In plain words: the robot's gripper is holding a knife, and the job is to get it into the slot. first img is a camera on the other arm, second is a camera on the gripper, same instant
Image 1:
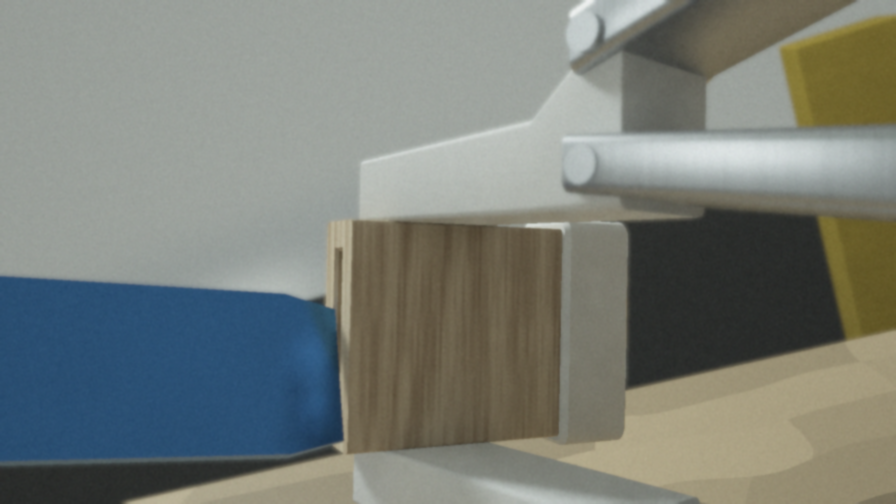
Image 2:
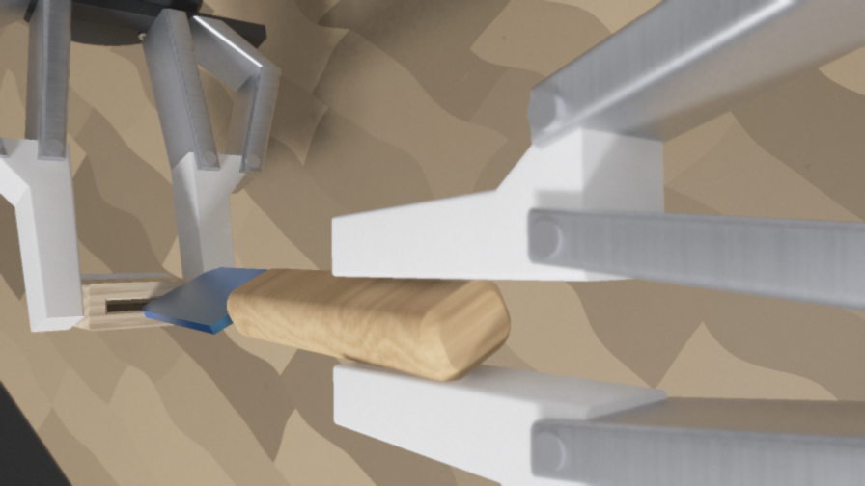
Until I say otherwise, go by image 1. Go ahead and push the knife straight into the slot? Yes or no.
No. Swing the knife's rear end 3.3° down in the image, pivoting on its leading end. Roll it 27.2° clockwise, as seen from its rear end. Move the knife 6.1 mm up in the image and 3.0 mm away from the camera. Then slide it straight in.
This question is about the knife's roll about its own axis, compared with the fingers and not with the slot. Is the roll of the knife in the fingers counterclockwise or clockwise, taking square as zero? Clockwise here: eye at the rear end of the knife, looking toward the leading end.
counterclockwise
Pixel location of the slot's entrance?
(336, 333)
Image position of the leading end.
(338, 373)
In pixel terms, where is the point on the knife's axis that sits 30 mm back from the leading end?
(124, 369)
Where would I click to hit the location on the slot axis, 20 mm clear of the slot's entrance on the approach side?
(203, 335)
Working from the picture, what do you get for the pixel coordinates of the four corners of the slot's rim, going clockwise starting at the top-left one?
(335, 250), (341, 250), (338, 418), (331, 414)
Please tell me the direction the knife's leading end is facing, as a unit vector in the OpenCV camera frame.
[0.90, 0.08, 0.42]
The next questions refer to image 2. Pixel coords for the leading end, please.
(175, 290)
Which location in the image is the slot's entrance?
(154, 304)
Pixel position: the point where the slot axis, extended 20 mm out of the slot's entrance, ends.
(181, 307)
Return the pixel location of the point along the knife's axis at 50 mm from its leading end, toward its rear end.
(242, 299)
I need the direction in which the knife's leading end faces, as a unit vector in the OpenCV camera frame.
[-0.59, 0.01, 0.81]
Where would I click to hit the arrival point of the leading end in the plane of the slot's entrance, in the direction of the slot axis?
(174, 290)
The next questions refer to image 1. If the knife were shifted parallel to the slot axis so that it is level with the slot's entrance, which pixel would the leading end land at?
(343, 373)
